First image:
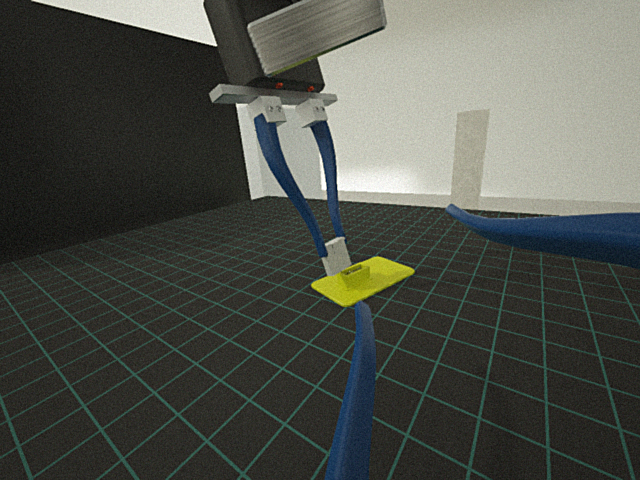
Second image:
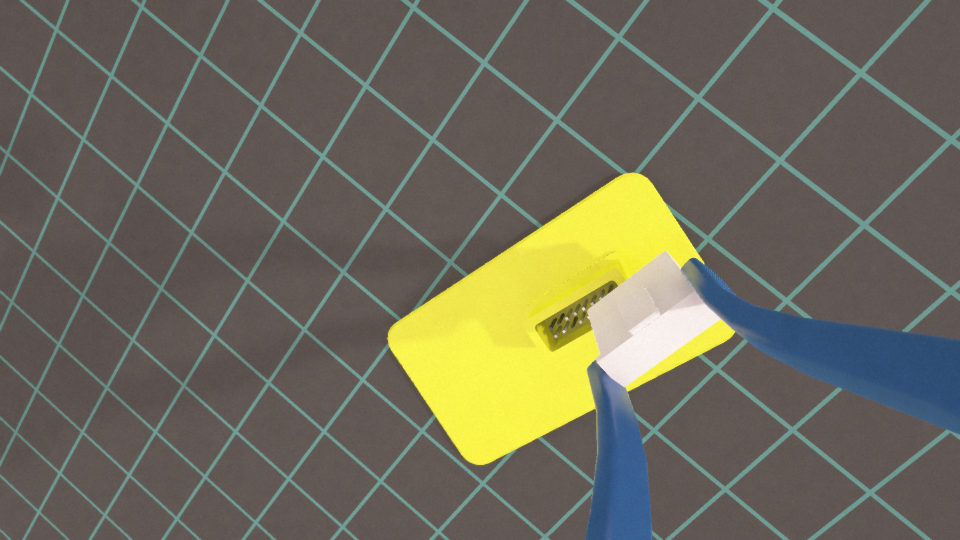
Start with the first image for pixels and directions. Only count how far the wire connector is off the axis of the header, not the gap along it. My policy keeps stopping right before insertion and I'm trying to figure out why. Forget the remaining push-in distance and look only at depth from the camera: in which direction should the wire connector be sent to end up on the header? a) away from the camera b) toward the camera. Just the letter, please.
a

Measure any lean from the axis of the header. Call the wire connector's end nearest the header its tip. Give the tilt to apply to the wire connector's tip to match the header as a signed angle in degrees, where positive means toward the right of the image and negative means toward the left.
-14°

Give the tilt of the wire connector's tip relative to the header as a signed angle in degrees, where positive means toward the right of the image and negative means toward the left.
+14°

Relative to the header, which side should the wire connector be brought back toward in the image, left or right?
Right

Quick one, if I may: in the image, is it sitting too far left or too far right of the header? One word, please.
left

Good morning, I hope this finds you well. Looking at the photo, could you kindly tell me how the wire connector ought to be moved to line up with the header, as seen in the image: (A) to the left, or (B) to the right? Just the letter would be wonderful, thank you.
B

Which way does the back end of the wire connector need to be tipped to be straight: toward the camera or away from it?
The back end needs to be tipped toward the camera.
